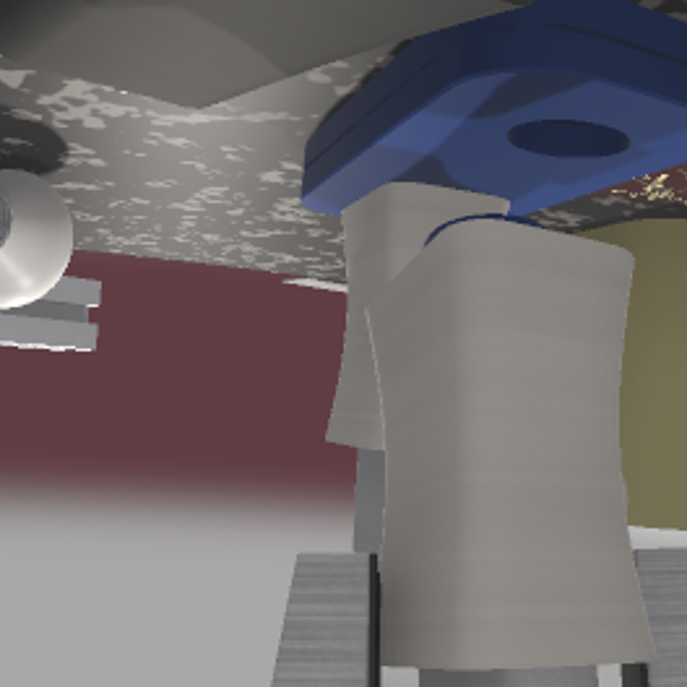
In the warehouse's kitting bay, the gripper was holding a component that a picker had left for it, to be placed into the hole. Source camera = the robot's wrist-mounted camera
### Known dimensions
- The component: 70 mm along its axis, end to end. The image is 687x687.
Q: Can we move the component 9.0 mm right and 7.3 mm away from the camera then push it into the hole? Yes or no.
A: No. Swing the component's back end 5 degrees left and 15 degrees away from the camera, pivoting on its leading end. Then make that move, and guide it straight in.
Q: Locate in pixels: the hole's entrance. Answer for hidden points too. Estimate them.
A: (568, 140)
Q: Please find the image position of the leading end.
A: (490, 243)
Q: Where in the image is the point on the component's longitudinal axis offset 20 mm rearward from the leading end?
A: (494, 402)
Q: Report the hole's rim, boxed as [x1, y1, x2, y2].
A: [505, 119, 631, 157]
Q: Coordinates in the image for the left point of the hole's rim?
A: (505, 136)
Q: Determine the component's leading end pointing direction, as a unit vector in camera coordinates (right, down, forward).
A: [-0.02, -0.98, 0.21]
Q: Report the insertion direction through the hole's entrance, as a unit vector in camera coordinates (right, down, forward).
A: [0.07, -1.00, -0.05]
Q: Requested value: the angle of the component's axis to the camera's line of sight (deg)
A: 64
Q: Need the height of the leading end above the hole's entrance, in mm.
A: 16.1
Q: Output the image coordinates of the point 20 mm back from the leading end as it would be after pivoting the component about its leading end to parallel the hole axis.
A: (479, 408)
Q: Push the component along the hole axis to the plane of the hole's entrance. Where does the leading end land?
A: (498, 117)
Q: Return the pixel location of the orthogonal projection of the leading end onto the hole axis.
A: (562, 258)
